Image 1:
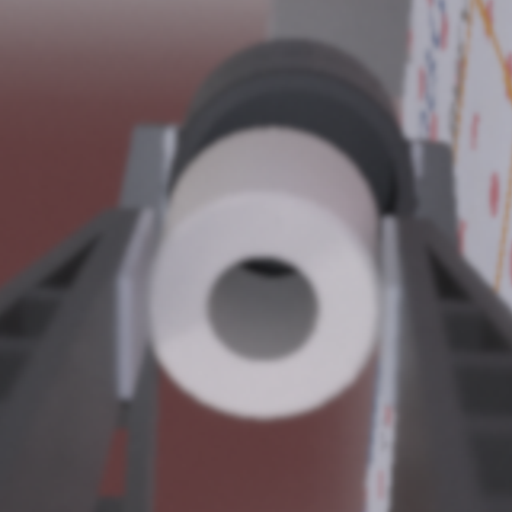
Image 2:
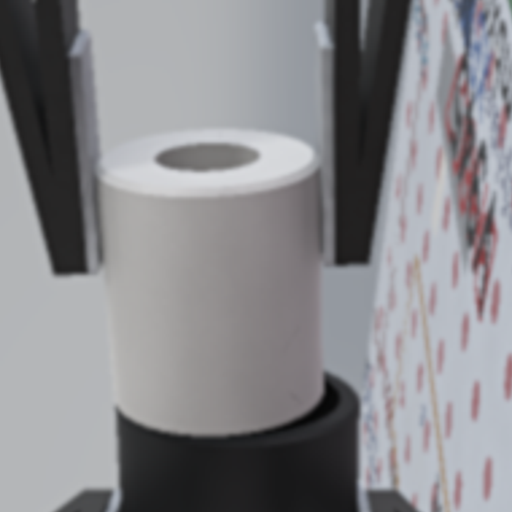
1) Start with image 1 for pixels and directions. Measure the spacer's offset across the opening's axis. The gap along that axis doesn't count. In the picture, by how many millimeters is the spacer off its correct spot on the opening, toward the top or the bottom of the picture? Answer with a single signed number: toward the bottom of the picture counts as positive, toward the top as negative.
+3.2 mm
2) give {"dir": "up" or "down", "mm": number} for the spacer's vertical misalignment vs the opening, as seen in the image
{"dir": "down", "mm": 3.2}
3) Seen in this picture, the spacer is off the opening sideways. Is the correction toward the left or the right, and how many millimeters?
Toward the right, 1.9 mm
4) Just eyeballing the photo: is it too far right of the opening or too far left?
It's too far left.
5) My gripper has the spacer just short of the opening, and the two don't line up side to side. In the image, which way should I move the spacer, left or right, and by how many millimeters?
Right, 1.9 mm
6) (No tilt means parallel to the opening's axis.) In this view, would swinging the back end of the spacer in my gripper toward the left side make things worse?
Yes
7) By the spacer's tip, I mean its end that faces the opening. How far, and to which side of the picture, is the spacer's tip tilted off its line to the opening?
2° to the right
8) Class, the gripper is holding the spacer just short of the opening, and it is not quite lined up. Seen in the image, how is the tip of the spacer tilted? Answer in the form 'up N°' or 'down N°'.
up 4°
